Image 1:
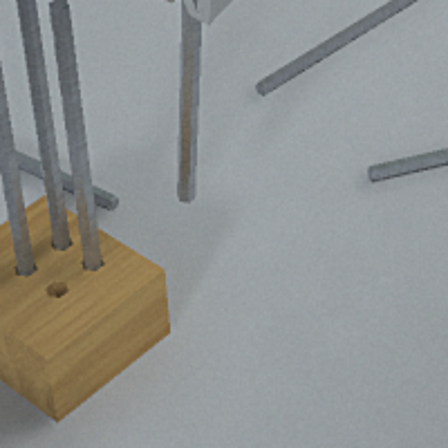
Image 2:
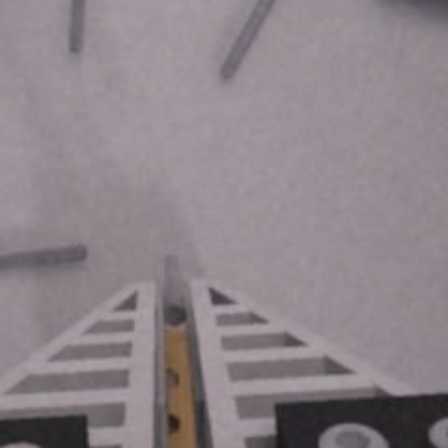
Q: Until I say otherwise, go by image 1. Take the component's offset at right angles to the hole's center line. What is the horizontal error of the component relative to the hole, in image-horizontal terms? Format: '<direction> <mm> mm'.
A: right 25.1 mm

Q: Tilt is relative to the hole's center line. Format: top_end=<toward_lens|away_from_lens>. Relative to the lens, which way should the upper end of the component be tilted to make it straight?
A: top_end=away_from_lens

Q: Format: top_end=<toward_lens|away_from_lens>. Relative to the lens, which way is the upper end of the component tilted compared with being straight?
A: top_end=toward_lens

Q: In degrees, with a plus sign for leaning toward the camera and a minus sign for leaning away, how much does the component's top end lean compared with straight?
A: +8°

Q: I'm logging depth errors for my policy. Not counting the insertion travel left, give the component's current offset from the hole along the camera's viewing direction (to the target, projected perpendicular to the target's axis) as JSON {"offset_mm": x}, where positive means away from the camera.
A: {"offset_mm": 20.3}

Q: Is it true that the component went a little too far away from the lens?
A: Yes

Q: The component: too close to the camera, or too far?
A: Too far

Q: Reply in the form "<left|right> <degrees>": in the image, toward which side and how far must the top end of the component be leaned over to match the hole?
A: left 4

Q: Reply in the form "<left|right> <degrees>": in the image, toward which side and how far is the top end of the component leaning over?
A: right 4
